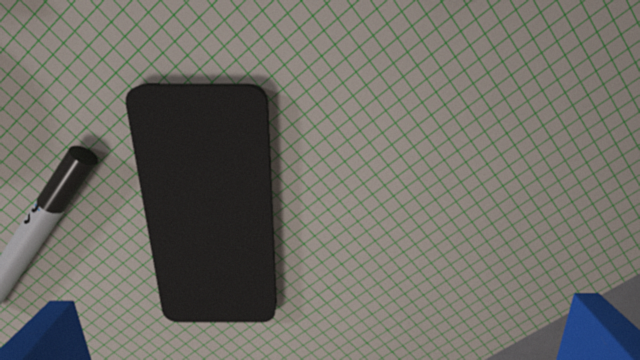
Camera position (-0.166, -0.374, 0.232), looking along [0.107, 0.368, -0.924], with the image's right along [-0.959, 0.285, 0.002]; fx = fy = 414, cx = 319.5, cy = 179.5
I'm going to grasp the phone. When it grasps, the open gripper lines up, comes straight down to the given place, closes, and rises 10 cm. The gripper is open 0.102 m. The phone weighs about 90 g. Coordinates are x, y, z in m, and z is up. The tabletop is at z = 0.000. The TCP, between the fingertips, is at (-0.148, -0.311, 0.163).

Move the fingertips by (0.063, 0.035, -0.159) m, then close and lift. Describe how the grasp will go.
A finger hits the phone on the way in.

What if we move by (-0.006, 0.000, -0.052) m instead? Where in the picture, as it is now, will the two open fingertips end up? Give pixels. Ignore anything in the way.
(185, 220) and (496, 215)
